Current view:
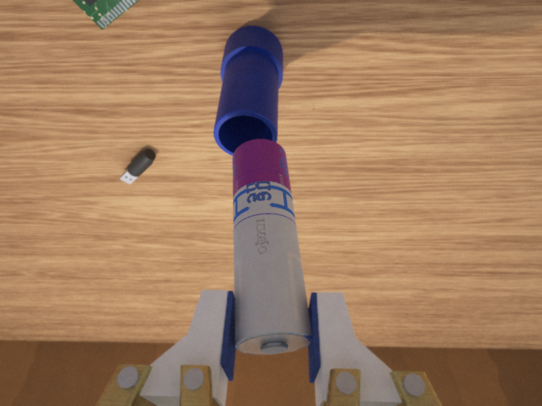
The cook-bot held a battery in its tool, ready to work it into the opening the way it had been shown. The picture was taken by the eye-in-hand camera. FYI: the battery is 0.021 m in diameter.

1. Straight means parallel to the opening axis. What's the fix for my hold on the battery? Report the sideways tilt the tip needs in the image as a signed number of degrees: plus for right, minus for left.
6°
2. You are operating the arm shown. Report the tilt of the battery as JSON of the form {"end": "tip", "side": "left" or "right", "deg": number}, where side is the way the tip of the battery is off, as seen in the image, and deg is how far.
{"end": "tip", "side": "left", "deg": 6}
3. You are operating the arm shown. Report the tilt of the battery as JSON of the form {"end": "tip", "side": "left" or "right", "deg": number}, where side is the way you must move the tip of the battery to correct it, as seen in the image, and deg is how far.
{"end": "tip", "side": "right", "deg": 6}
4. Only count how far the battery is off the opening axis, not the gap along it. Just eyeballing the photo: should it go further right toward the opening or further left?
It should go further left.
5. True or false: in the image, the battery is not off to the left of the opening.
True
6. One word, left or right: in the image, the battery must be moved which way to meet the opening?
left
